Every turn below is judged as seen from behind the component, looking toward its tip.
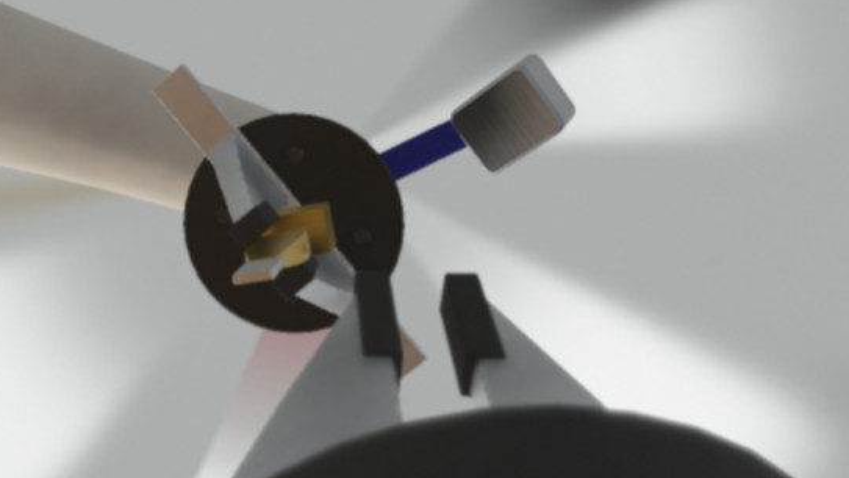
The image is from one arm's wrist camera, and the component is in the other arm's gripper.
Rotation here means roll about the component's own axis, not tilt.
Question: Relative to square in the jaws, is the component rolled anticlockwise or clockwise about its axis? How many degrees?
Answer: anticlockwise, 29.3 degrees
